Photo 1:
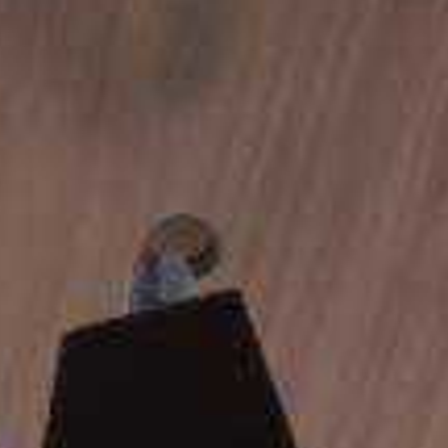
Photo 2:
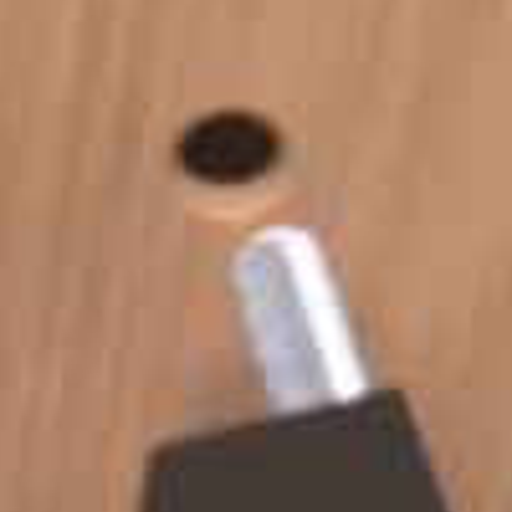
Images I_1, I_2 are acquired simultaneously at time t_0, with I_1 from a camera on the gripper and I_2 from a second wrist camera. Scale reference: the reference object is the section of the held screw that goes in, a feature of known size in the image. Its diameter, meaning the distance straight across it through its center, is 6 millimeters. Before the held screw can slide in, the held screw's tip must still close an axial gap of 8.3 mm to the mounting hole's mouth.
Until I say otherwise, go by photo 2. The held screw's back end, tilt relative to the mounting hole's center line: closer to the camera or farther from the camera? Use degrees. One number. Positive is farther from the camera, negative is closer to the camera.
8
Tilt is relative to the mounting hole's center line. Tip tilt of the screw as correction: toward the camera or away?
As correction, the tip should be tilted 8° away from the camera.
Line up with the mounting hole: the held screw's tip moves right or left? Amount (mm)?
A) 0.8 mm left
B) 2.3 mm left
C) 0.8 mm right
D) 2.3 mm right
B
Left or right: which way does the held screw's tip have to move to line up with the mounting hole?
Left
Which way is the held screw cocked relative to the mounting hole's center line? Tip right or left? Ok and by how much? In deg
Left, 6°
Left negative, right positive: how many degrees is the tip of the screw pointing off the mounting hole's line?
-6°
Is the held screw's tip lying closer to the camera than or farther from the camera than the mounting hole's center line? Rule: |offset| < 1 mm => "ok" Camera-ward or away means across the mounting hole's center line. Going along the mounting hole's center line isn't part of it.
Farther
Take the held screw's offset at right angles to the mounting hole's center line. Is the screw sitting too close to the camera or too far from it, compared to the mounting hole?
Too far
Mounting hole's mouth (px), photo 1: x=181, y=248
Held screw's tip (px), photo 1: x=160, y=277
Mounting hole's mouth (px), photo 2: x=230, y=165
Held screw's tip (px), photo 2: x=279, y=262
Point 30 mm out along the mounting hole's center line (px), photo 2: x=261, y=438
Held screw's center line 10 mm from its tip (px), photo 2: x=310, y=367
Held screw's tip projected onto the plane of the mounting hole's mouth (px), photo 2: x=269, y=195
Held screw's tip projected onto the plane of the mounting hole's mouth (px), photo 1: x=154, y=228
